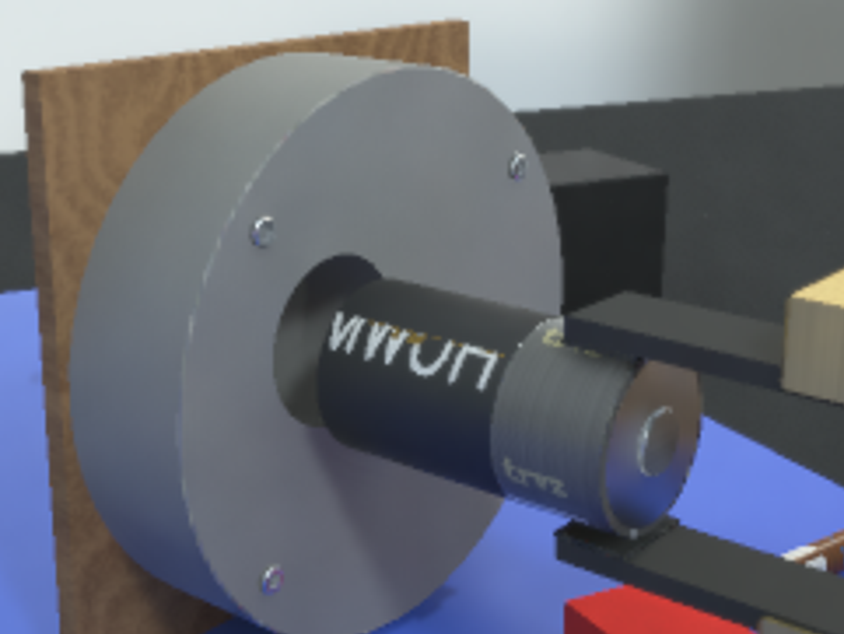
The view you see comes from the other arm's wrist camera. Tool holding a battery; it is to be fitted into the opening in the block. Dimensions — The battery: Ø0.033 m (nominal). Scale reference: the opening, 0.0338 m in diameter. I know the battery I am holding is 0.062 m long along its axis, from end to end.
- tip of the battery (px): [374, 363]
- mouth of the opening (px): [335, 341]
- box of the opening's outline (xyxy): [273, 254, 392, 427]
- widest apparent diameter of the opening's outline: 178 px
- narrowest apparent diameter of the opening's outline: 114 px
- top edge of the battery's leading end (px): [397, 279]
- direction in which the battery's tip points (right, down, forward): [-0.77, -0.18, 0.61]
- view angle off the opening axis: 50 degrees
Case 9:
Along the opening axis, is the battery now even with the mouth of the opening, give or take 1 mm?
no
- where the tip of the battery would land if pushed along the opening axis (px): [346, 355]
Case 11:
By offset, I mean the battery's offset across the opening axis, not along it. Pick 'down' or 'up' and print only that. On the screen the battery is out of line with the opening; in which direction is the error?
down
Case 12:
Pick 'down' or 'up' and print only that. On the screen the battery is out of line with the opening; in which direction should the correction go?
up
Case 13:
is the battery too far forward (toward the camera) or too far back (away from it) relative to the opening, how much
too far back, 4.3 mm
